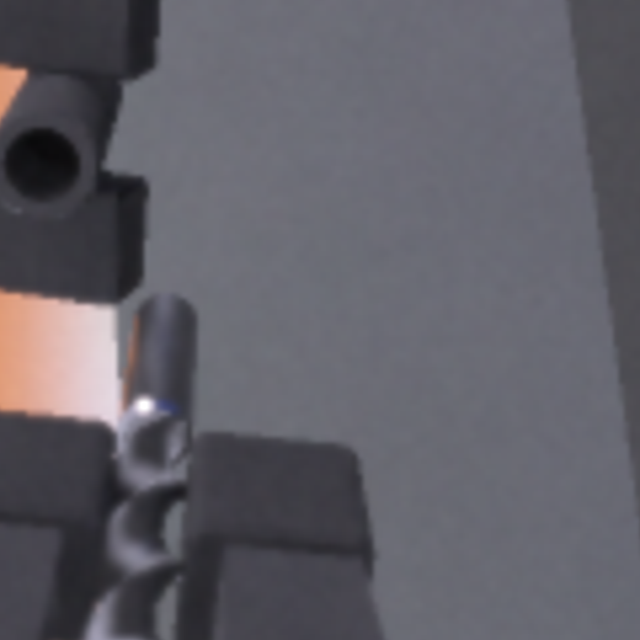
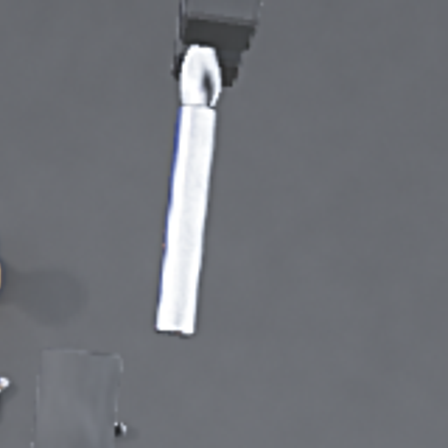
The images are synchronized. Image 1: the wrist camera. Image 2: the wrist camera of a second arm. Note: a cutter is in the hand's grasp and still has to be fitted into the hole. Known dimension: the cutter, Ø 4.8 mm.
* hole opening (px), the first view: (42, 165)
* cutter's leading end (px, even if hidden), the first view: (166, 322)
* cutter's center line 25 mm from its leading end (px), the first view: (155, 428)
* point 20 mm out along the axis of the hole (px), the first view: (15, 225)
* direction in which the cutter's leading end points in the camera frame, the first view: [-0.07, -0.31, 0.95]
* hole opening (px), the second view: (82, 351)
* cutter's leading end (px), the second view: (174, 335)
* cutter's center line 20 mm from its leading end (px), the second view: (191, 166)
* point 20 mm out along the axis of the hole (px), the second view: (101, 166)
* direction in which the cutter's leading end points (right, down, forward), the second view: [-0.10, 0.99, 0.01]
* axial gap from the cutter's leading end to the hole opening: 3 mm
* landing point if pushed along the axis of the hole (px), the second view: (171, 363)
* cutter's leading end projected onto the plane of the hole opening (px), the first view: (167, 310)
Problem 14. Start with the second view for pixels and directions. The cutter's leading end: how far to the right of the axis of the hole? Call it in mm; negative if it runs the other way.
10
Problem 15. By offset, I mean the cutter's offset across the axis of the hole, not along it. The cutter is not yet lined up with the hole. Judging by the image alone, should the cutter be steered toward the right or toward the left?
Toward the left
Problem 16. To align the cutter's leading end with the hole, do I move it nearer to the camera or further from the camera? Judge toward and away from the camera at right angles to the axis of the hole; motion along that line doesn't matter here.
nearer
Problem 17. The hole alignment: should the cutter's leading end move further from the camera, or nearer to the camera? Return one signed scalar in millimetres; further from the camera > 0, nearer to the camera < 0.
-11
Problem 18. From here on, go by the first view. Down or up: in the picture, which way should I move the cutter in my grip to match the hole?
up
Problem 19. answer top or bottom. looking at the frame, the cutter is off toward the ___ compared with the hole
bottom
